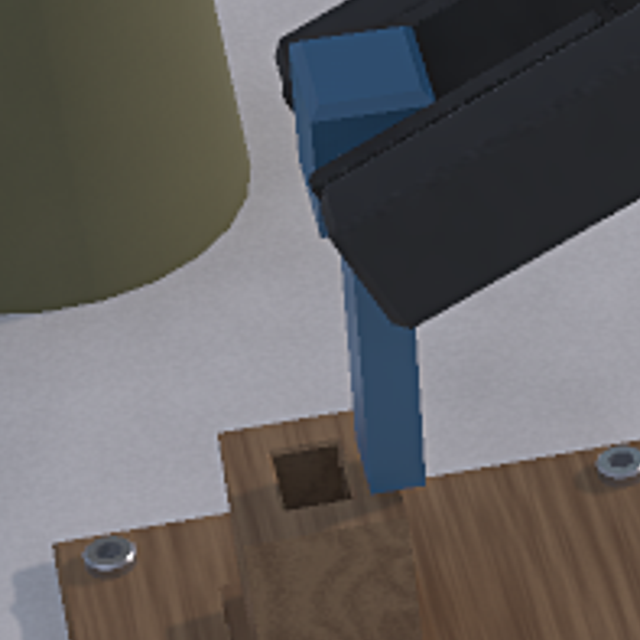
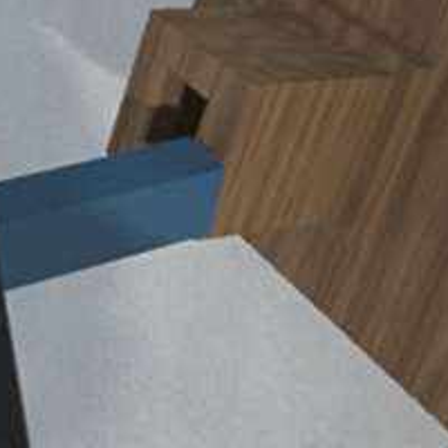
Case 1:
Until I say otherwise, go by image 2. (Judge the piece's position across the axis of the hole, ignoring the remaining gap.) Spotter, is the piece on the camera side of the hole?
Yes
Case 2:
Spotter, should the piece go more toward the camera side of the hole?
No
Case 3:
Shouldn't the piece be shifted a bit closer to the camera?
No
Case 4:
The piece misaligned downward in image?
Yes
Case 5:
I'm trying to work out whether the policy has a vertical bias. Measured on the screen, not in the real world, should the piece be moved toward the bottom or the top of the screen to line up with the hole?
Top
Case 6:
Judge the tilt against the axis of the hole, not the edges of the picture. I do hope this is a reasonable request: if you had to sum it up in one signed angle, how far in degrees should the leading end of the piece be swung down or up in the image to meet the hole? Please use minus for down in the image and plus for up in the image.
-6°
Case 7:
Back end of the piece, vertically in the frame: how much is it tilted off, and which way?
6°, down
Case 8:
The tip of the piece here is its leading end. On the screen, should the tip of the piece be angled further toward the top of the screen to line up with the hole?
No
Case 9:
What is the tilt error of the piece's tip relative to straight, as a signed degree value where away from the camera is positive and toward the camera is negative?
-3°
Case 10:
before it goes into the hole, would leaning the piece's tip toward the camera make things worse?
yes
